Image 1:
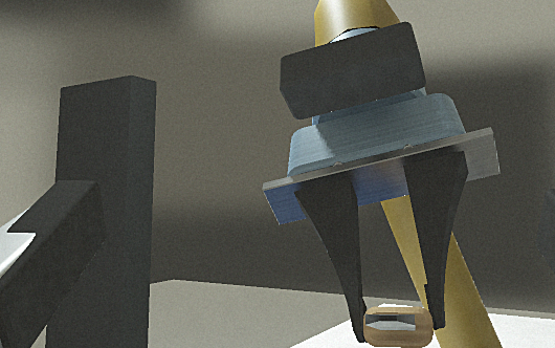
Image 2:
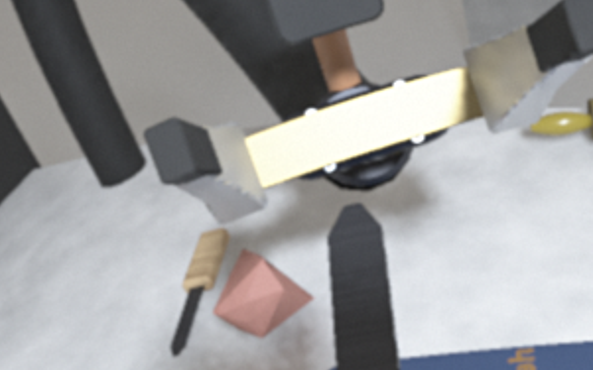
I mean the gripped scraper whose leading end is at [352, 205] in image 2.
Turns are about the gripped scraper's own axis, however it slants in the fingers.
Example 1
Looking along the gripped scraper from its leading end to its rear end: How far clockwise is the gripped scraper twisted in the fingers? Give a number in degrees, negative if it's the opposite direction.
10
